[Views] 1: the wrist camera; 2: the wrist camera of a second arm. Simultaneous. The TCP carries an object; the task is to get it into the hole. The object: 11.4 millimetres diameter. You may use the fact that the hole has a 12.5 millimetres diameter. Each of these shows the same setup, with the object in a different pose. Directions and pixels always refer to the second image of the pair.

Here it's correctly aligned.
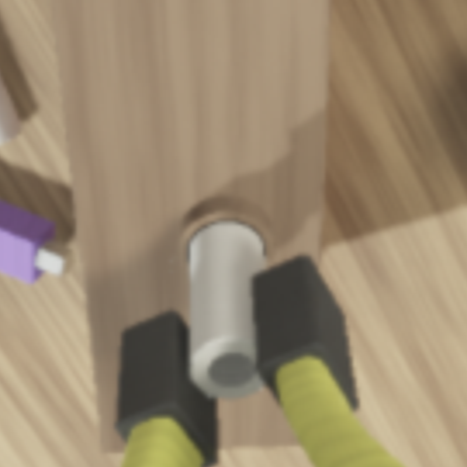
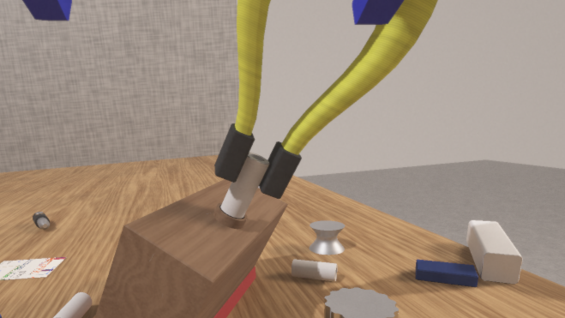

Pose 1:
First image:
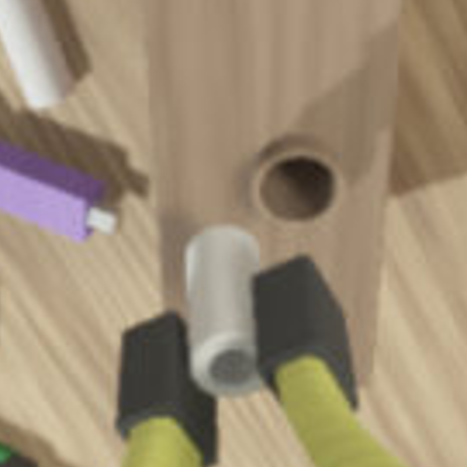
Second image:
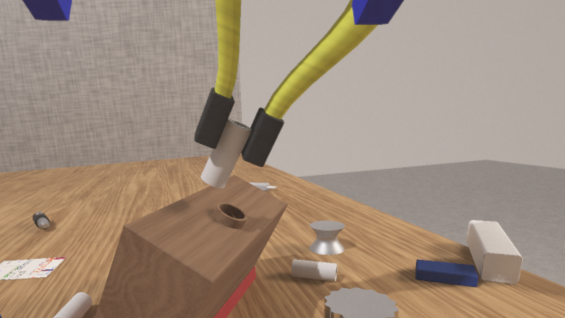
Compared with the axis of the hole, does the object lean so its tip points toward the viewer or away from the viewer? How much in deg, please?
toward, 2.0 deg
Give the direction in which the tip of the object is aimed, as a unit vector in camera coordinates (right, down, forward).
[-0.40, 0.82, 0.41]
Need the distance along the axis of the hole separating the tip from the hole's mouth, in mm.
10 mm

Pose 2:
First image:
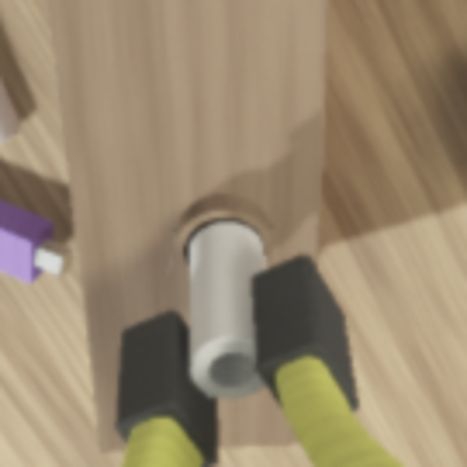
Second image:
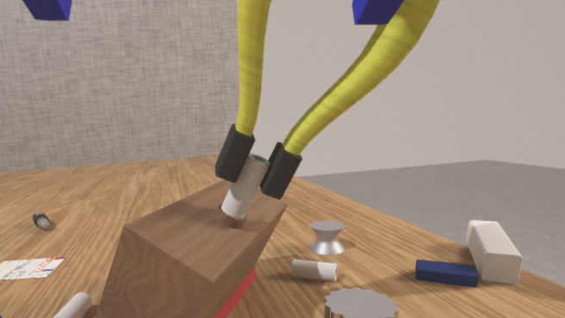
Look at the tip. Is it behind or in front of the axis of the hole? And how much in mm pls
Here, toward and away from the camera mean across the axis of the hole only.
0 mm
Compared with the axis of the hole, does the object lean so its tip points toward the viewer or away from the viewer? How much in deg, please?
away, 0.1 deg
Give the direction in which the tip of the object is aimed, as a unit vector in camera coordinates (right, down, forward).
[-0.37, 0.82, 0.44]
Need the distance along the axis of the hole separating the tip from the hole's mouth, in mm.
0 mm
